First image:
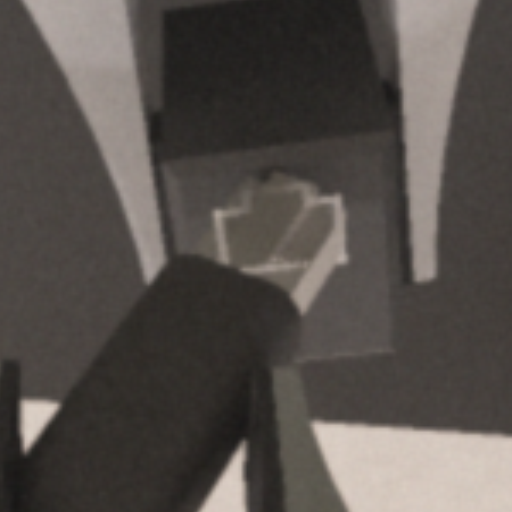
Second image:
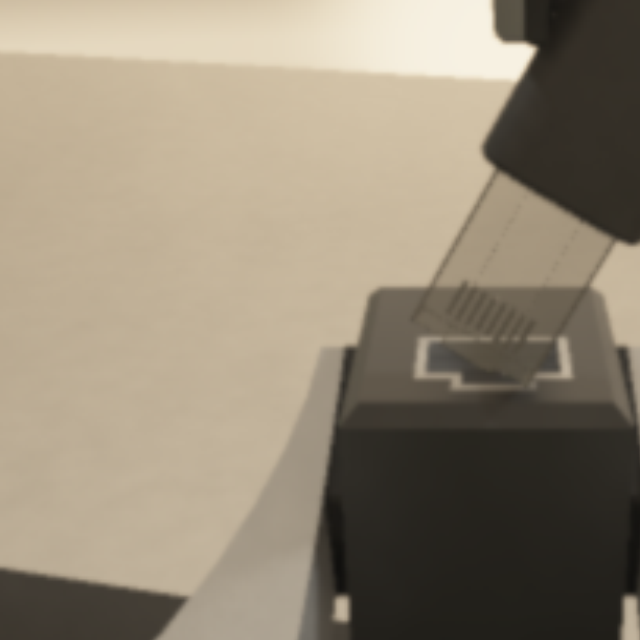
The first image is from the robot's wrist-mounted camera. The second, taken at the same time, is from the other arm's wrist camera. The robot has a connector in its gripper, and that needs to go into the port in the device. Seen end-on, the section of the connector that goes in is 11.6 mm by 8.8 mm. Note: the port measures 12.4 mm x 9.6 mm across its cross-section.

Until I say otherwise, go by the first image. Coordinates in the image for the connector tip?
[295, 214]
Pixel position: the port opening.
[280, 236]
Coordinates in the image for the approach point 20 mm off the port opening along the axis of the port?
[293, 345]
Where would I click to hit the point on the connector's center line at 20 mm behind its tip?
[211, 337]
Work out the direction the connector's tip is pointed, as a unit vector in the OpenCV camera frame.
[0.49, -0.69, 0.53]
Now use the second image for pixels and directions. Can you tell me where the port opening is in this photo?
[493, 357]
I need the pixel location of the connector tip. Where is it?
[473, 346]
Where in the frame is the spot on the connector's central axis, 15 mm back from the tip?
[560, 198]
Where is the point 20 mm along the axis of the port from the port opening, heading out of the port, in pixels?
[493, 144]
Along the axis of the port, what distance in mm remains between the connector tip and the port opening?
3.3 mm
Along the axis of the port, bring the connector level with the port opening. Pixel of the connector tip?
[473, 380]
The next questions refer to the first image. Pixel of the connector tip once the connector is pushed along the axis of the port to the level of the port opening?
[292, 197]
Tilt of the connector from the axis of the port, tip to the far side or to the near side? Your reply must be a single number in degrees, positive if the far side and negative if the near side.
-7
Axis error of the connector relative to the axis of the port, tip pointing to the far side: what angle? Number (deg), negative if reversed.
-7
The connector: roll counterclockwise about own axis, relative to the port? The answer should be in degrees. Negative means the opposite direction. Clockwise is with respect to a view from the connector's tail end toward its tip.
-10
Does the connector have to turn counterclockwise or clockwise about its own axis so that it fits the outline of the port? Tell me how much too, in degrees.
10° counterclockwise
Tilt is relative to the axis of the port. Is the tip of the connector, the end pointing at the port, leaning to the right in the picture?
Yes
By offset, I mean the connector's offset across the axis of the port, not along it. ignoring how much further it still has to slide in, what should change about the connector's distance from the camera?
make it farther
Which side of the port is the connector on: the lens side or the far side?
the lens side
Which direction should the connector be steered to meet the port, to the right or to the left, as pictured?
It should be steered to the left.
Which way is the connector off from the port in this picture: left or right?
right
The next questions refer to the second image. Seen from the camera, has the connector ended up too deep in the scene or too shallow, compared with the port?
Too shallow
